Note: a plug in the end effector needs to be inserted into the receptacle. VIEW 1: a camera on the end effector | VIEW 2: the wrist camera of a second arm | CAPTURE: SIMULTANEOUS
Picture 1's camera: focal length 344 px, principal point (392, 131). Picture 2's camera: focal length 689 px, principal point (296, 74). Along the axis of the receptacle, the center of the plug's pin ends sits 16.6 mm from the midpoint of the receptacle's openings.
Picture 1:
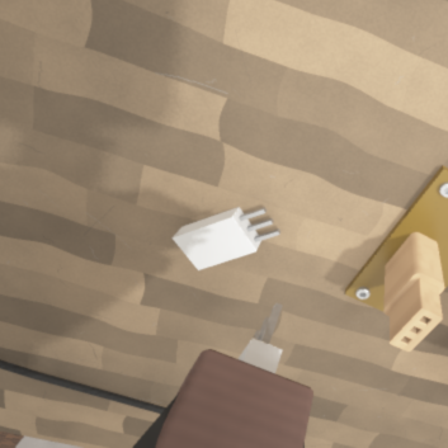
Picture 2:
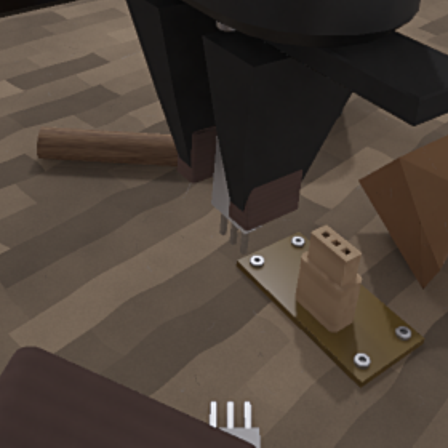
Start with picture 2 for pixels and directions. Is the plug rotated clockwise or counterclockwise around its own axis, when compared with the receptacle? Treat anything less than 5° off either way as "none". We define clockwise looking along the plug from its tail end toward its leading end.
none

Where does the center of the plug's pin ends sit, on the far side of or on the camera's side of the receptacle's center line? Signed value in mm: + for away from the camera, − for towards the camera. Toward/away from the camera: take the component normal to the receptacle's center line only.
-28.1

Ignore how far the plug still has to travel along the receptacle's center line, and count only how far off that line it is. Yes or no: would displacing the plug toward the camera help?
No
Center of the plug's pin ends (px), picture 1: (268, 319)
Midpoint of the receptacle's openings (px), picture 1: (415, 331)
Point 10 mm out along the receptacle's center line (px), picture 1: (417, 365)
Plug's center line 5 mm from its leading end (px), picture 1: (260, 341)
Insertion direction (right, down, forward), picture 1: [0.01, -0.40, 0.92]
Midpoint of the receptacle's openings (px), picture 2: (336, 242)
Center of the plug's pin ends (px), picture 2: (232, 243)
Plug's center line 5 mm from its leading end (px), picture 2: (234, 229)
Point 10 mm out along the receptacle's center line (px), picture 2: (340, 219)
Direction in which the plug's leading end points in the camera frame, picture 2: [-0.13, 0.89, 0.44]
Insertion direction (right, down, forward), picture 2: [-0.13, 0.89, 0.44]
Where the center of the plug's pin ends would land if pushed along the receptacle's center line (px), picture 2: (228, 285)
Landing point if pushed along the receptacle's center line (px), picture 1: (289, 263)
